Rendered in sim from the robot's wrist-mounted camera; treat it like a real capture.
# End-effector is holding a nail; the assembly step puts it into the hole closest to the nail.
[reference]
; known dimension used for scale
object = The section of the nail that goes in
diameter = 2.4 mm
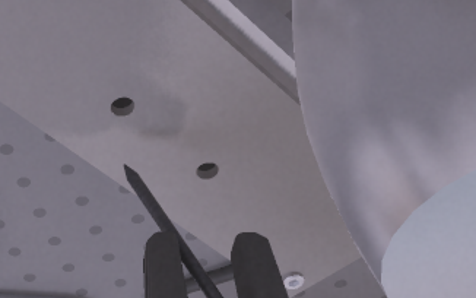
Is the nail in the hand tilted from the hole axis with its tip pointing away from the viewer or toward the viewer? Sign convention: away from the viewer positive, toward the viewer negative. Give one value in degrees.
-7

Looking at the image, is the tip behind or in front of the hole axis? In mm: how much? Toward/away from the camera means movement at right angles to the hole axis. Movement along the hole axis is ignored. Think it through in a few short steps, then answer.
Tip at [124, 164], hole at [122, 107]
Gap along the axis ≈ 8.7 mm
Pushed straight in, it lands at [120, 134]
Its miss has a component of 26.3 px away from the viewer
Scale that way ≈ 4.08 px/mm
Offset = 26.3 / 4.08 = 6.4 mm
So: Behind, 6.4 mm

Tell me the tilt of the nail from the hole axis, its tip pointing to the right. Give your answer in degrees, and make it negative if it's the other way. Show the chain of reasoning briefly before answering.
Tip at [124, 164]
30 mm back along its center line: [203, 280]
If it were straight, that would be at [138, 286]
The difference has a component of 65.8 px to the right
At about 6.08 px/mm, that's 65.8 / 6.08 = 10.8 mm
Its tail end leans asin(10.8 / 30) = 21° that way, so its tip points to the left
So: -21
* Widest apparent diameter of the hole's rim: 24 px
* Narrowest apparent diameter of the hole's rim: 19 px
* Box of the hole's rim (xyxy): [111, 97, 134, 116]
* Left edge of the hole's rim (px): [111, 109]
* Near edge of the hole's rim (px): [121, 98]
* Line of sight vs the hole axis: 39 deg
